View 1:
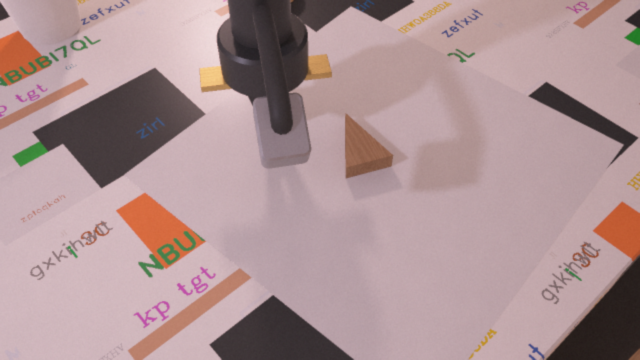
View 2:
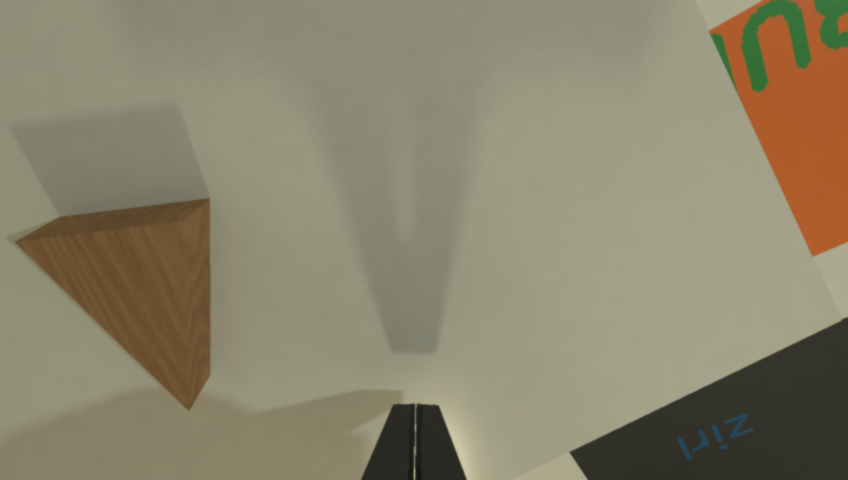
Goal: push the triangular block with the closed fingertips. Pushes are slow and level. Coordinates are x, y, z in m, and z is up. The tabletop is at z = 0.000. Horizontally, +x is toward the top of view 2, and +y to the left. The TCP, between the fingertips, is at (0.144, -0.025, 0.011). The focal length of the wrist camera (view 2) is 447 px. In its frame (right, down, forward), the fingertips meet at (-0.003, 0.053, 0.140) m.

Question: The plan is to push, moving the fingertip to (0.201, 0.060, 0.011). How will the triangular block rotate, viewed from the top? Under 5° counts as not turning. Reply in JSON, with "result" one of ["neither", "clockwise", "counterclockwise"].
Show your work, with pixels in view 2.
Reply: The push goes from (415, 409) to (83, 245).
In view 2, it goes mostly left.
The center of mass is at (148, 285). Projected to the push's height, it's at (142, 291).
The push's line passes above the center of mass.
Pushing left, above the center of mass, turns it counterclockwise.
Answer: {"result": "counterclockwise"}

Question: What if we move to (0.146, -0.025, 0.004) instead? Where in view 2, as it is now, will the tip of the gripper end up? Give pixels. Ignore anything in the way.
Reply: (416, 386)

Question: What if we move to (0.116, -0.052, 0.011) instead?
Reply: (496, 467)
